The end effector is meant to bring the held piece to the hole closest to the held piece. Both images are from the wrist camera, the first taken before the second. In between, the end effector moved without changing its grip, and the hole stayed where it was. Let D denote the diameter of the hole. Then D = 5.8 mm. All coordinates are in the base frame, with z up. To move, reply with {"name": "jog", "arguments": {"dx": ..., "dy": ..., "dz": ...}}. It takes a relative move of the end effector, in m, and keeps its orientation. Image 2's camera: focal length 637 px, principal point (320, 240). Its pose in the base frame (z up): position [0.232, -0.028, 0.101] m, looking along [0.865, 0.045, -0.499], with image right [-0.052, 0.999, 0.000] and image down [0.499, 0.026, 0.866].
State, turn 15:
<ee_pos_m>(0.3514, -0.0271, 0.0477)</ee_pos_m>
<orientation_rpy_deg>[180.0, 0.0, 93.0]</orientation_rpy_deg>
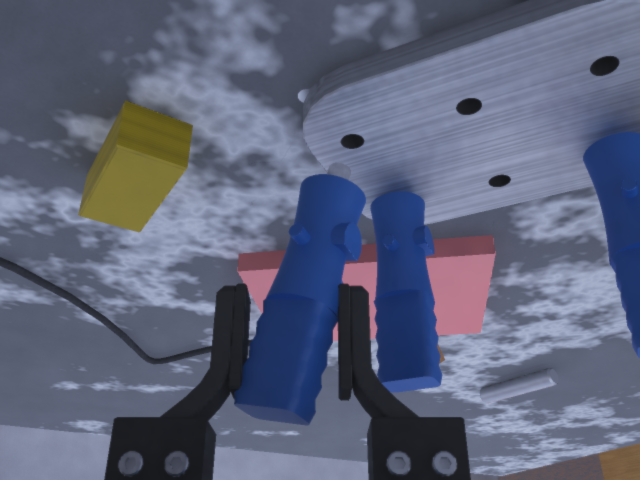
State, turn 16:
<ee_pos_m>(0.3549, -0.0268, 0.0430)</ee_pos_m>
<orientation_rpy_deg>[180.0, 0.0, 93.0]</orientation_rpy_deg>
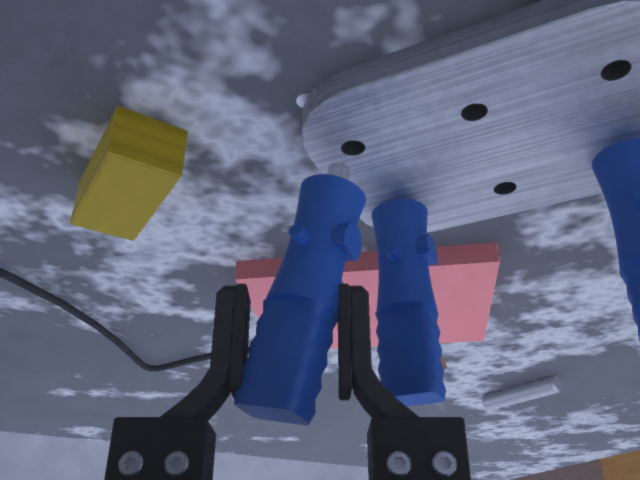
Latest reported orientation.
[180.0, 0.0, 93.0]
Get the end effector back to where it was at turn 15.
{"name": "jog", "arguments": {"dx": -0.0035, "dy": -0.0003, "dz": 0.0047}}
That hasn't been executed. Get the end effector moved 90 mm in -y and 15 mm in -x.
{"name": "jog", "arguments": {"dx": -0.0150, "dy": -0.0900, "dz": 0.0000}}
